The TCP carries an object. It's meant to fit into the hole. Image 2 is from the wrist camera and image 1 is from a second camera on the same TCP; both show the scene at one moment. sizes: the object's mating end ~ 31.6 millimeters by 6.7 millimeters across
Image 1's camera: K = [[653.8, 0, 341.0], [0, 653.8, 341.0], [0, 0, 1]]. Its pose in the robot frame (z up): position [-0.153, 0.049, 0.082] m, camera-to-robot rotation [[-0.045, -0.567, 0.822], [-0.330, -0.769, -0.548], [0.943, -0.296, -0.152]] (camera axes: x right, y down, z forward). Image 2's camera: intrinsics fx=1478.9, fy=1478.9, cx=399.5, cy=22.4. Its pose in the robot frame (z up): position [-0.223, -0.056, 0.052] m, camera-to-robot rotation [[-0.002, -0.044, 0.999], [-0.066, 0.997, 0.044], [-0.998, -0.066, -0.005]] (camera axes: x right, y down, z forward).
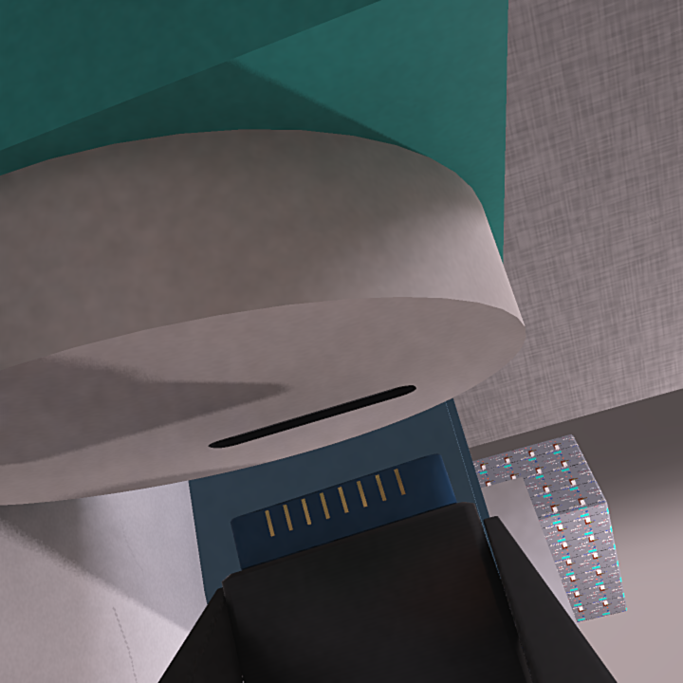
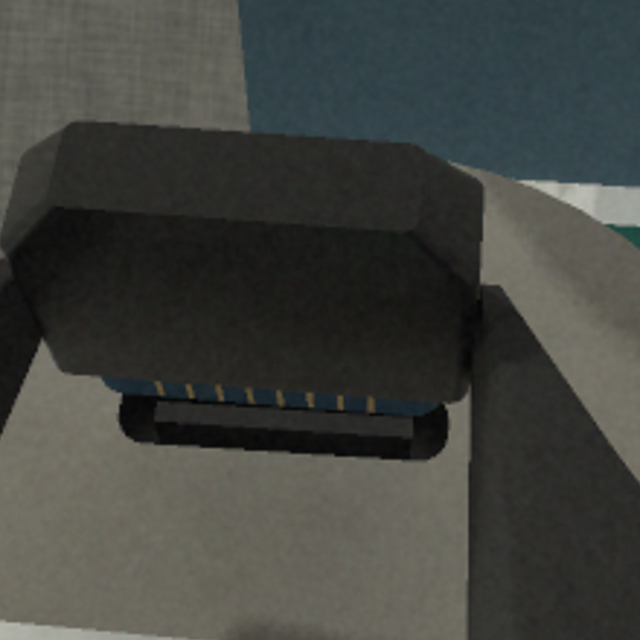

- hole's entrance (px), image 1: (311, 418)
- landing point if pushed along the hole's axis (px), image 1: (317, 416)
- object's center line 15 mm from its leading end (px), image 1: (365, 596)
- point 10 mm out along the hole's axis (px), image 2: (282, 374)
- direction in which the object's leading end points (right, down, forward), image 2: [0.00, 0.59, 0.81]

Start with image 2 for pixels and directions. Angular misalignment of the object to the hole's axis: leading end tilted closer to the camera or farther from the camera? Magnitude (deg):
1° farther

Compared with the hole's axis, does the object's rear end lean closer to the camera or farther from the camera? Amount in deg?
1° closer
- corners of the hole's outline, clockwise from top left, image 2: (125, 370), (449, 391), (447, 463), (113, 441)

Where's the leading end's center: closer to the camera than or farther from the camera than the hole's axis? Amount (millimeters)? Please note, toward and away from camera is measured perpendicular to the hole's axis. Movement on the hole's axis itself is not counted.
0.2 mm farther
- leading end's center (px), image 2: (271, 370)

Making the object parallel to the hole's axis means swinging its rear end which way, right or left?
right
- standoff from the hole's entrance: 10.6 mm
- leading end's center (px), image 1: (334, 487)
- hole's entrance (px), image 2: (284, 416)
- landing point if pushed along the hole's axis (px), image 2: (274, 415)

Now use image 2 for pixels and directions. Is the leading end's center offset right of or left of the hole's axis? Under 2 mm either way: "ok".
ok

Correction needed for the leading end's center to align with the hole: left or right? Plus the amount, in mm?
0.9 mm right
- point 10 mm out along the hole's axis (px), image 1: (327, 485)
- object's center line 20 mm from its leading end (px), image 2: (254, 272)
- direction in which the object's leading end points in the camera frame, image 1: [-0.28, -0.91, 0.31]

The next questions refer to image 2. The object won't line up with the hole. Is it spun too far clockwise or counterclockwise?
It's spun 2° too far clockwise.

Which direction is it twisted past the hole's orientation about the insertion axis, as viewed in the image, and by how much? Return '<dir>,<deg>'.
clockwise,2

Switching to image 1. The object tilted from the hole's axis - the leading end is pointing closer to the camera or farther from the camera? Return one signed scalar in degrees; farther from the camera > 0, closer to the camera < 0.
1
